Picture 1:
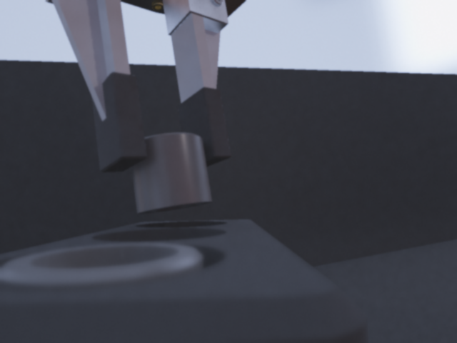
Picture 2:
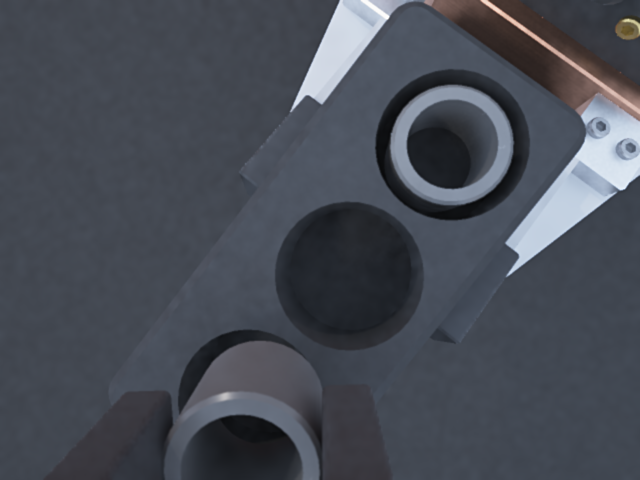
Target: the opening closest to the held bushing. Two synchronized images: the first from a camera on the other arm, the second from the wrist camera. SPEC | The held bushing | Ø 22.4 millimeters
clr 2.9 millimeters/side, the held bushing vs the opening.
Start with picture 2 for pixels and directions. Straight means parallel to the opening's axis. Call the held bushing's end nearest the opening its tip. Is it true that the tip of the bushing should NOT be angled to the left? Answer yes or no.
yes

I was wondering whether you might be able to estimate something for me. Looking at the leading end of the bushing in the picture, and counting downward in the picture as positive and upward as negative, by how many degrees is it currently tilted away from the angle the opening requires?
-7°

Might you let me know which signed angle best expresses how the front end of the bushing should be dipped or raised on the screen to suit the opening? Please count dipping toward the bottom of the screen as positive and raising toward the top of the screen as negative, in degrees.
+7°

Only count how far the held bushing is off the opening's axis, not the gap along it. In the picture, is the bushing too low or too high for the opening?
It's too high in the picture.

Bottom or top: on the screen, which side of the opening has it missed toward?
top

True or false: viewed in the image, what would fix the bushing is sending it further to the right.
False

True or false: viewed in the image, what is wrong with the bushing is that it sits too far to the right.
True
